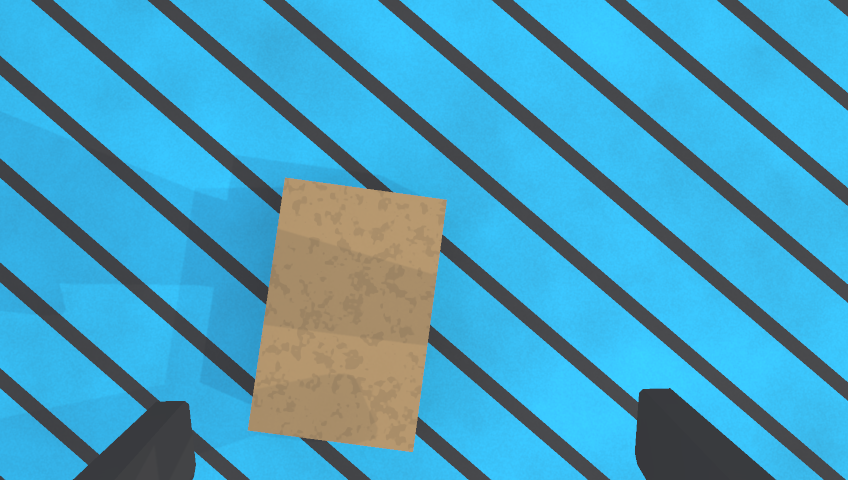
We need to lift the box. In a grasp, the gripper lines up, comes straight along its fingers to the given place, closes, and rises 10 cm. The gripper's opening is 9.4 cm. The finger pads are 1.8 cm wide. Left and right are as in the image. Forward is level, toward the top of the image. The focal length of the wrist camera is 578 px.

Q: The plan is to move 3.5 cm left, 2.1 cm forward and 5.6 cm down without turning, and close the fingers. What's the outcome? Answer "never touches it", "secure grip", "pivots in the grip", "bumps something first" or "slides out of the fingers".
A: secure grip
